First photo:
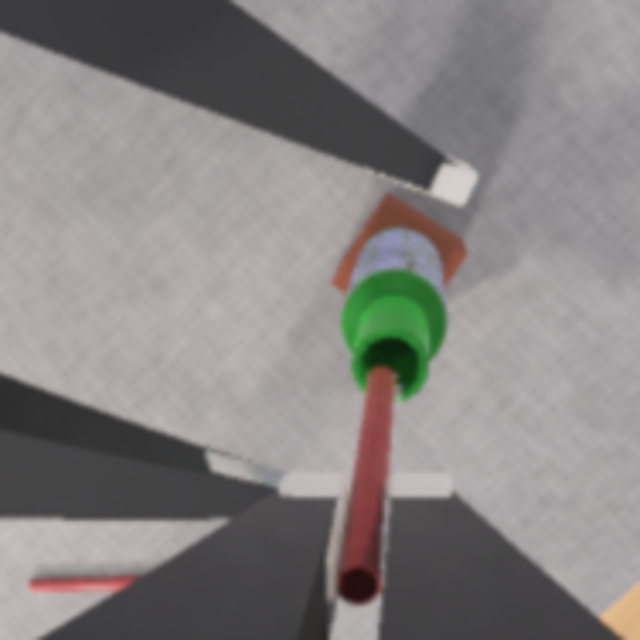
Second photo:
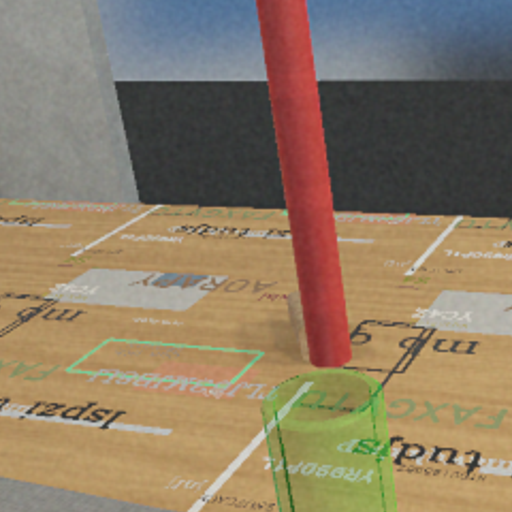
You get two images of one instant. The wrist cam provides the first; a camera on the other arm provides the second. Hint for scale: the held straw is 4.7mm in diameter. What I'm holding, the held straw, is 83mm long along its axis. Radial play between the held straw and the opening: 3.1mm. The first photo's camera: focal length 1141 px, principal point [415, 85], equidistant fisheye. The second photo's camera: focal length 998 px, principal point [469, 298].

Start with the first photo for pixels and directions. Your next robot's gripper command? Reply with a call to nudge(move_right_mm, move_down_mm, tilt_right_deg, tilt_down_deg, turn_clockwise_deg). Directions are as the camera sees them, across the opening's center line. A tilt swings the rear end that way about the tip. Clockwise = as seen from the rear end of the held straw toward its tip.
nudge(1.4, -1.3, 0, 0, 0)
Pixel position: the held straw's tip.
[381, 380]
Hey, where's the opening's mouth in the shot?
[390, 366]
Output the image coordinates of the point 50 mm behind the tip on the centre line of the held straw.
[370, 478]
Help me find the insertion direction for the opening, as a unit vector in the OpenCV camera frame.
[0.00, 0.00, 1.00]
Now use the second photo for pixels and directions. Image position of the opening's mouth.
[322, 396]
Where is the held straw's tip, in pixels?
[331, 358]
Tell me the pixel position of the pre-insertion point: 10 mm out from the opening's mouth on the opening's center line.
[310, 316]
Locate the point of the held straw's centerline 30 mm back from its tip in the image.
[293, 87]
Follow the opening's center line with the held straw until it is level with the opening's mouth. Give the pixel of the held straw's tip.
[336, 398]
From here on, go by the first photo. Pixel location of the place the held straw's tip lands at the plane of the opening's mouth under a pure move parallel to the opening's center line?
[382, 373]
